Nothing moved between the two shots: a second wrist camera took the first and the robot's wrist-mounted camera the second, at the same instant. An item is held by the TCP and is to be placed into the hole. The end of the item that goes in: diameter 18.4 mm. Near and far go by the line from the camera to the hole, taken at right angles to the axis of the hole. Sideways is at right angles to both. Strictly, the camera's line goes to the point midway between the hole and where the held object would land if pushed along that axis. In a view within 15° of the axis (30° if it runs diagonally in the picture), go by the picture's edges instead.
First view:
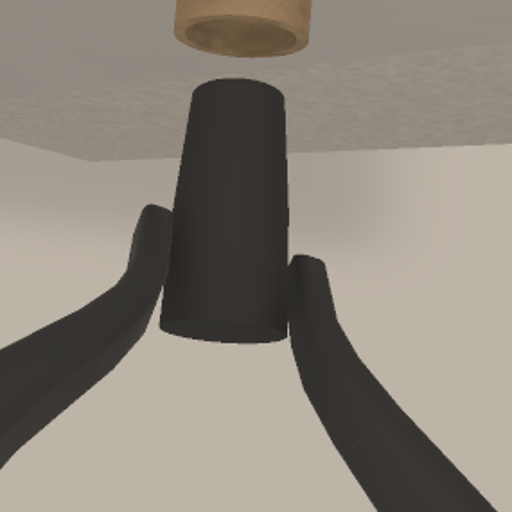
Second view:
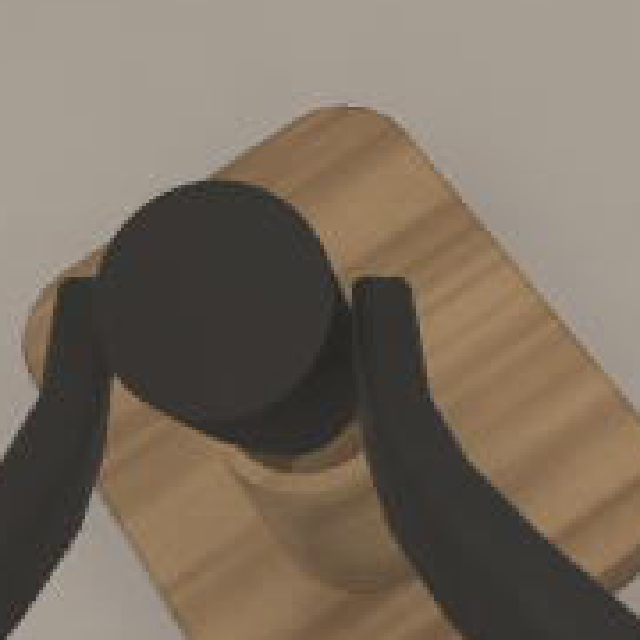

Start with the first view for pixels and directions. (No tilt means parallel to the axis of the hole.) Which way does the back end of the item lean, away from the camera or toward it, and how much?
Toward the camera, 11.6 degrees.
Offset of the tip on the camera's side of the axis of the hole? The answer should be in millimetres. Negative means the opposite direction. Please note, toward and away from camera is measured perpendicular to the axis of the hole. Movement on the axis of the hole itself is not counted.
3
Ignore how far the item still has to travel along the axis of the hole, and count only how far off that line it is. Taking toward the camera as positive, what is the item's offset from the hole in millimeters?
3 mm
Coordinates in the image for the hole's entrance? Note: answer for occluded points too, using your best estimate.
(240, 37)
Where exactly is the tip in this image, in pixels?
(238, 99)
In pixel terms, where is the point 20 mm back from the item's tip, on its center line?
(230, 213)
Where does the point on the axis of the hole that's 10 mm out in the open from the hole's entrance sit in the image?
(235, 94)
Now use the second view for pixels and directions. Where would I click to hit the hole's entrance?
(305, 387)
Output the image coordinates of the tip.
(287, 379)
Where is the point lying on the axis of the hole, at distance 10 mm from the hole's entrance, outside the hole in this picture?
(287, 353)
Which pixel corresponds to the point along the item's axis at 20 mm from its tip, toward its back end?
(253, 342)
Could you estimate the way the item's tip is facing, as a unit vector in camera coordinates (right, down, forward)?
[0.18, 0.29, 0.94]
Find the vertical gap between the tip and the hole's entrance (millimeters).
12
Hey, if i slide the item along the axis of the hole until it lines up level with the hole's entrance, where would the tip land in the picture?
(307, 418)
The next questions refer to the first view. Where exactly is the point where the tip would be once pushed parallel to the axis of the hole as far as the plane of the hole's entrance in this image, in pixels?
(243, 31)
